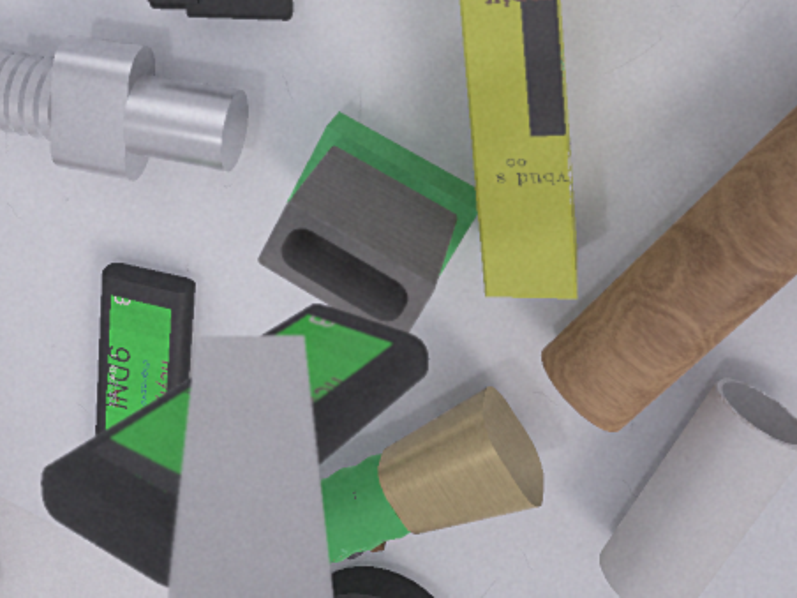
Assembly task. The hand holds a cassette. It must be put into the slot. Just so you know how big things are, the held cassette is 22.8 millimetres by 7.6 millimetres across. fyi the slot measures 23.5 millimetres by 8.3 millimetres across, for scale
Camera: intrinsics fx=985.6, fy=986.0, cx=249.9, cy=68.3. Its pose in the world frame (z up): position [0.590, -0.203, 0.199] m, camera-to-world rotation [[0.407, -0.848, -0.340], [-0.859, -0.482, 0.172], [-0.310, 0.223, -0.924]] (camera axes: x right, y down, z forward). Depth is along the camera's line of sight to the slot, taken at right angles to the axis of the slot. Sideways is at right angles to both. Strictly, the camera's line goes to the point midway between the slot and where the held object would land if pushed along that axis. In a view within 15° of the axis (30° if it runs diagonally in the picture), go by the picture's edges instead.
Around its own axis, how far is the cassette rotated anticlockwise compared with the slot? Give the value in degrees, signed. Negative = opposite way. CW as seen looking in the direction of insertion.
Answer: 26
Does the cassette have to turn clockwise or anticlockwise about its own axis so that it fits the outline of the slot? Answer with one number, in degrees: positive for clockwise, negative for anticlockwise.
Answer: 26
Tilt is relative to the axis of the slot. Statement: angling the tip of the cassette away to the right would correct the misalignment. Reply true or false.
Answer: false
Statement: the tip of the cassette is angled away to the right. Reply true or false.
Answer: true
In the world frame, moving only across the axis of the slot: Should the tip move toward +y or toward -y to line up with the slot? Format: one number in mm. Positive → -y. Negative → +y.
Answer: -7.8
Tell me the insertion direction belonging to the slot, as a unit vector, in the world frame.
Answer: [0.00, 0.00, -1.00]
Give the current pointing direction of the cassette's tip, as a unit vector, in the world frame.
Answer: [0.13, -0.32, -0.94]
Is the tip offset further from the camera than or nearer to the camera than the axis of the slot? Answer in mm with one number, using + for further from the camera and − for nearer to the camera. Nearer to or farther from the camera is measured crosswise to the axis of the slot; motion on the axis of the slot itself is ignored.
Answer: 1.0
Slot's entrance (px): [343, 274]
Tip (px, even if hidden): [365, 339]
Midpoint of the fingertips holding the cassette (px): [250, 418]
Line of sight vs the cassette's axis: 40°
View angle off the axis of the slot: 28°
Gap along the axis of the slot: 14.1 mm
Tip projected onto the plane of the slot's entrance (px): [382, 300]
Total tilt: 20°
